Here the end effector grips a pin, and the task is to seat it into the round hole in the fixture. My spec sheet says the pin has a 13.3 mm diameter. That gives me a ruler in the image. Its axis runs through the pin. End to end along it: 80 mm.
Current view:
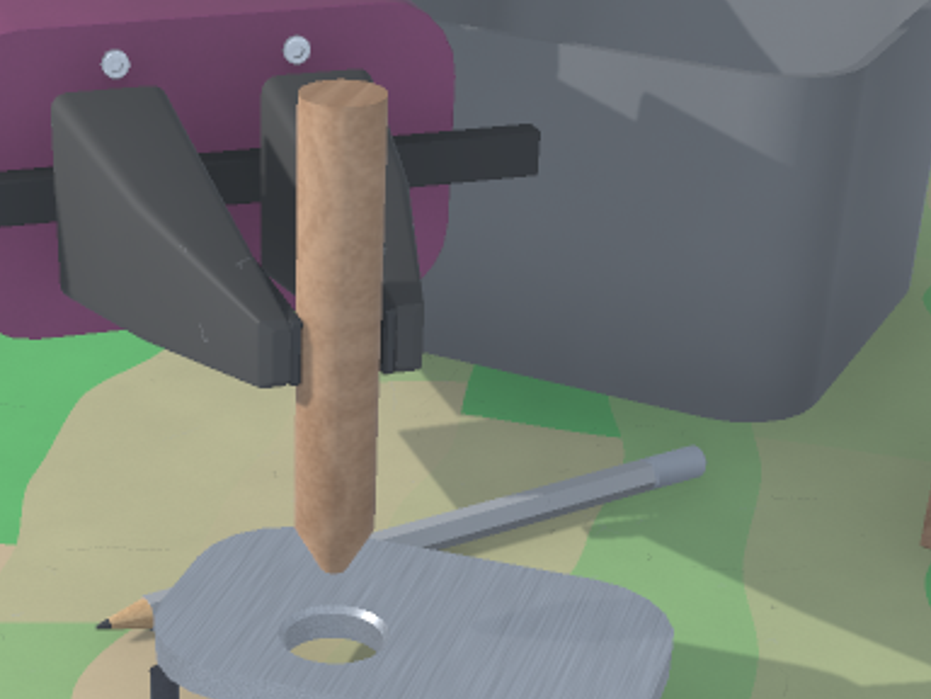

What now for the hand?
It's lined up and straight, so slide it straight in.
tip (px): (333,567)
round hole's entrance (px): (333,633)
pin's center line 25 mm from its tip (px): (336,431)
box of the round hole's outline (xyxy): [284, 608, 383, 660]
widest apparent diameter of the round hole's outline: 99 px
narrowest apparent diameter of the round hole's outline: 51 px
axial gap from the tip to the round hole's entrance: 13 mm
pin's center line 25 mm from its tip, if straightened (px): (336,431)
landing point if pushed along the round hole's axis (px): (332,635)
